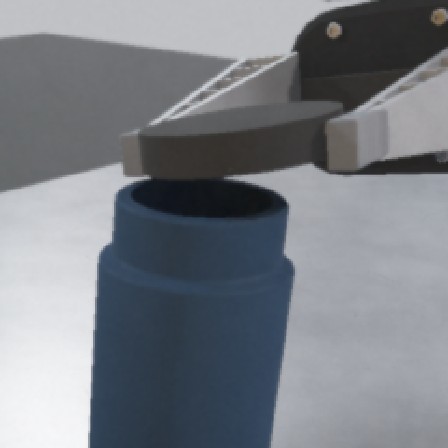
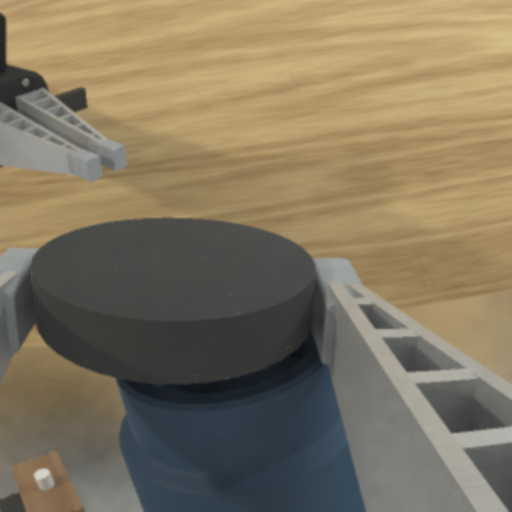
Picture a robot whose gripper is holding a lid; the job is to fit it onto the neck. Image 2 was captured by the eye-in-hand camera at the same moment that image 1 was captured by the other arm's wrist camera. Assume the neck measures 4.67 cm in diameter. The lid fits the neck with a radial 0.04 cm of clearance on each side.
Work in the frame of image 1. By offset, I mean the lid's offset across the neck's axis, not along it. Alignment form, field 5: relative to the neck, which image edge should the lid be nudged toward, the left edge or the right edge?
Left edge

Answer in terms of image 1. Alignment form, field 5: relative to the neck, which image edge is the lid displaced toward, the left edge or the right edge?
Right edge

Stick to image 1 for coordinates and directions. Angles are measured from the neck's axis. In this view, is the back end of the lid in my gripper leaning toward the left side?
Yes

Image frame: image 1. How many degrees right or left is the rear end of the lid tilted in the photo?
11° left.

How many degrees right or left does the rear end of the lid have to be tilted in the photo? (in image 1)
11° right.

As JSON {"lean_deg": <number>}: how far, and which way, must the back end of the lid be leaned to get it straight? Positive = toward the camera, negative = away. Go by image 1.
{"lean_deg": 5}

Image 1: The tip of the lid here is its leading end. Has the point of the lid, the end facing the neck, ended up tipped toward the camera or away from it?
Toward the camera

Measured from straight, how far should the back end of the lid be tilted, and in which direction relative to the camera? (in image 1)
5°, toward the camera
